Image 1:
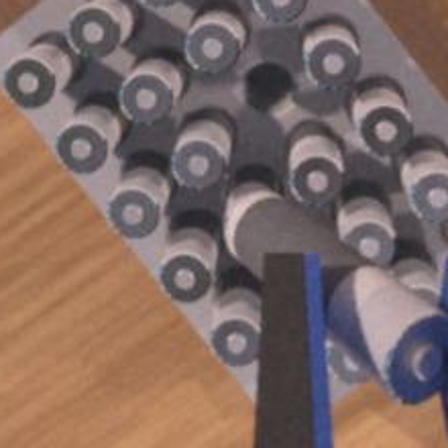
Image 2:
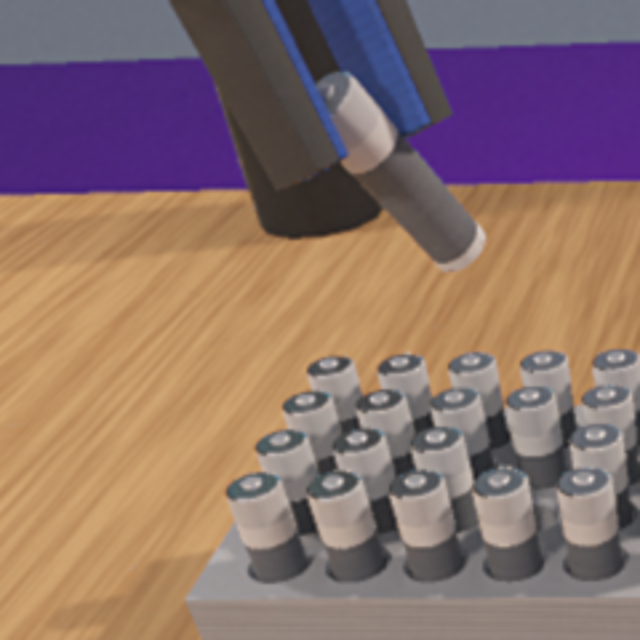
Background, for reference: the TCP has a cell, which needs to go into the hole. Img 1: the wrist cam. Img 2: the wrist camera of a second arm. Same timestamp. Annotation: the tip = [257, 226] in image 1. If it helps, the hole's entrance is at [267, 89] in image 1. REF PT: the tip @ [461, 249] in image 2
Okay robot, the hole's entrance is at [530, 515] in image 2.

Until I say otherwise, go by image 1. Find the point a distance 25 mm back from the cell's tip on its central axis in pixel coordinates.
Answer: [328, 282]

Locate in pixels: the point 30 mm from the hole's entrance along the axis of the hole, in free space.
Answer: [264, 119]

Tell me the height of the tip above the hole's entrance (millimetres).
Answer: 77

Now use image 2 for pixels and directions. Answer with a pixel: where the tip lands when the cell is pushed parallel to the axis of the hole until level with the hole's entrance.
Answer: [512, 505]

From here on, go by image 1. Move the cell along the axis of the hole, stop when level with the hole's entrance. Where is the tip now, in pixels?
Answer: [267, 116]

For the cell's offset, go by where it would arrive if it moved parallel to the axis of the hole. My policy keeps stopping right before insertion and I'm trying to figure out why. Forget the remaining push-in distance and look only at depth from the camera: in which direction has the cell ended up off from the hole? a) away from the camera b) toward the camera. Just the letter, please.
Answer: a

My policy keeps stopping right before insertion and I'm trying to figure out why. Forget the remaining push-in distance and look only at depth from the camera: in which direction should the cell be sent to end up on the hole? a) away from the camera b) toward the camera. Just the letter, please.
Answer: b

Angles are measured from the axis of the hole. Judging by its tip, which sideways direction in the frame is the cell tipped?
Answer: Left

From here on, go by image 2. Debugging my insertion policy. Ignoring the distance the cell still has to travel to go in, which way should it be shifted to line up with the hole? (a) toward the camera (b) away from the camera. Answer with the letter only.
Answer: a
